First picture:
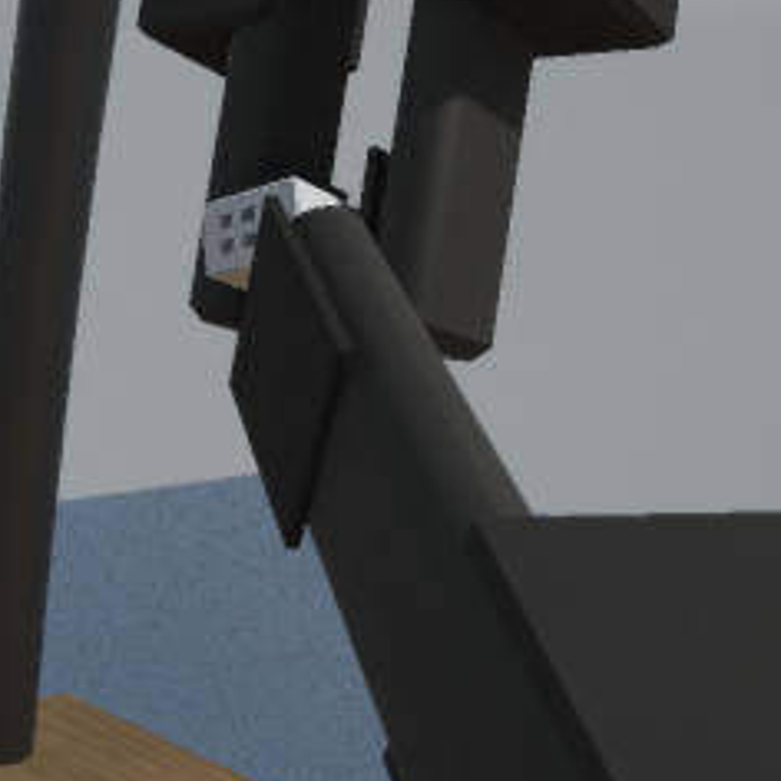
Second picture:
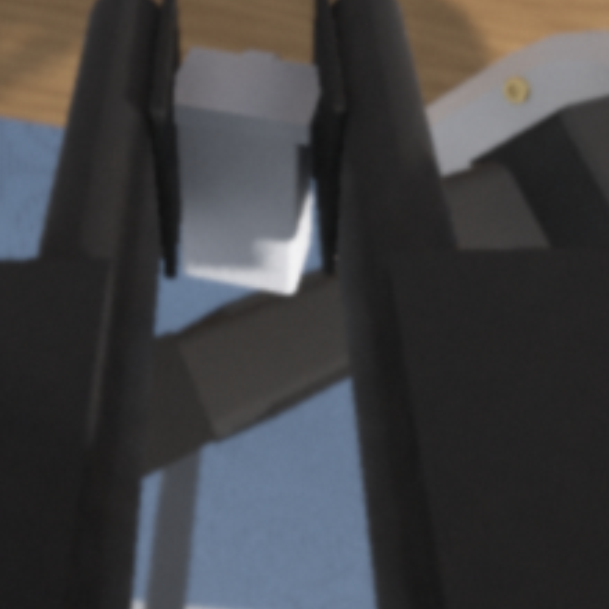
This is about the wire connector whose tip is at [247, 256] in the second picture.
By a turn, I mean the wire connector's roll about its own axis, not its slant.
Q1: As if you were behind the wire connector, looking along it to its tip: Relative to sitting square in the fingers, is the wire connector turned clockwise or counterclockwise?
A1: clockwise
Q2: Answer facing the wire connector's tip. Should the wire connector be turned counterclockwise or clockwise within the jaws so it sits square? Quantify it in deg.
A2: clockwise, 15 deg
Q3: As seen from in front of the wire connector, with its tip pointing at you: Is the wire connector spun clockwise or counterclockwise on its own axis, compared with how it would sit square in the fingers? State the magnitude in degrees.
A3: counterclockwise, 15 deg
